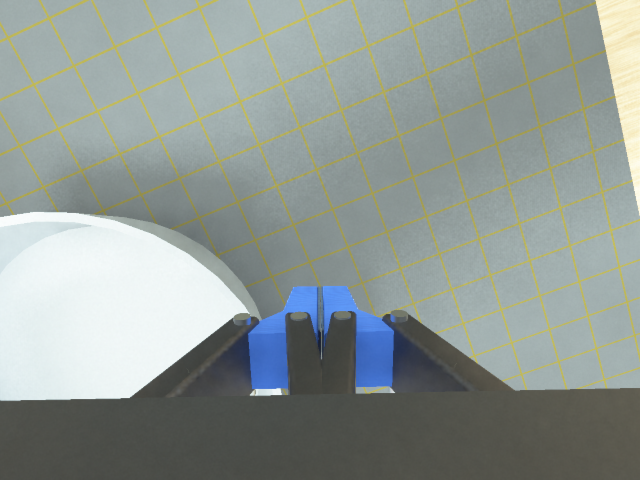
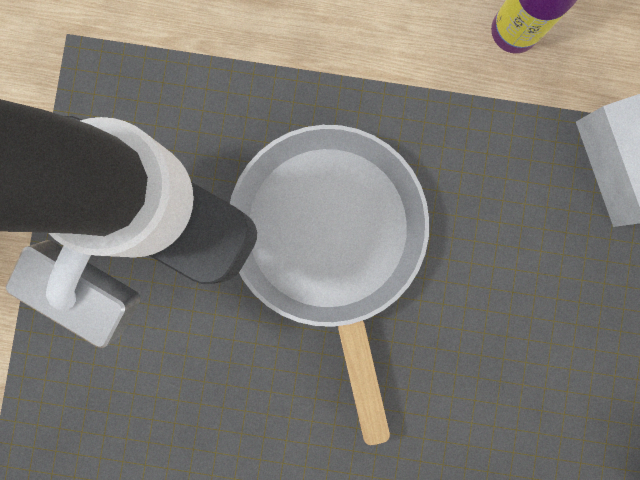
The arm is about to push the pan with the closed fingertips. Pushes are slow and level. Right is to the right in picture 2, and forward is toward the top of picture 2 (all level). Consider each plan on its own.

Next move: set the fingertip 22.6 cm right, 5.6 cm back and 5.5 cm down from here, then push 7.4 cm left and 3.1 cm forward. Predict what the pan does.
It slides along with almost no turn.

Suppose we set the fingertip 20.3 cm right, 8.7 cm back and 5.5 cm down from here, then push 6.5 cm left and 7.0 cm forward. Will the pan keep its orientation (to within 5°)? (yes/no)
no

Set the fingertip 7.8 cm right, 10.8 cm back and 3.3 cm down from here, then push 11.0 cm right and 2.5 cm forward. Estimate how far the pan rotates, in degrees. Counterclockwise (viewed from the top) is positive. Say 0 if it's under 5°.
32

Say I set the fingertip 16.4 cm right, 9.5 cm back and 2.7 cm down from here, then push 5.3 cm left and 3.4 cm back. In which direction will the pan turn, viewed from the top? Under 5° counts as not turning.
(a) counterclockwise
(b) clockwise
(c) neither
b

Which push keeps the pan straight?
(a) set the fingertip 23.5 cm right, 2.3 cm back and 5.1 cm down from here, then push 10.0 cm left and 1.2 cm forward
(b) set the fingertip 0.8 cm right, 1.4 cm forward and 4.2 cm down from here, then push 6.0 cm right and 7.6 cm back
(a)
